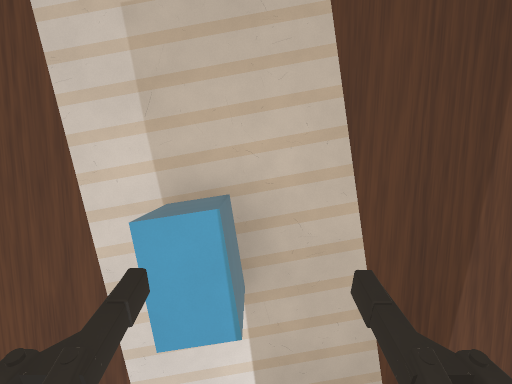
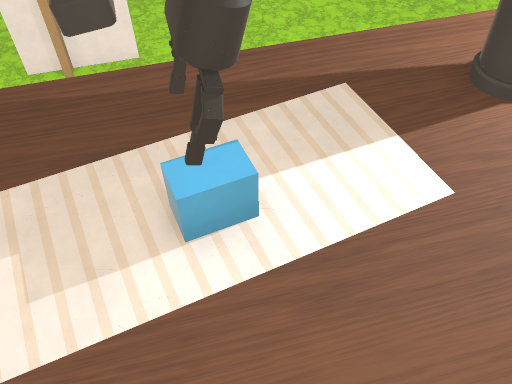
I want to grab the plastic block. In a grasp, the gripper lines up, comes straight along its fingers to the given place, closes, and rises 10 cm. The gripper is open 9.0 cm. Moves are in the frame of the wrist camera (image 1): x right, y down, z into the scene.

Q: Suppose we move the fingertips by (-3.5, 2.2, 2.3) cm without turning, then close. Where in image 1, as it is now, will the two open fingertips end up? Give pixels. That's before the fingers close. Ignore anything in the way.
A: (100, 307) and (270, 308)

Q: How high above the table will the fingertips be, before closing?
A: 6.6 cm

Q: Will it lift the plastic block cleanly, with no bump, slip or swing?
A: No
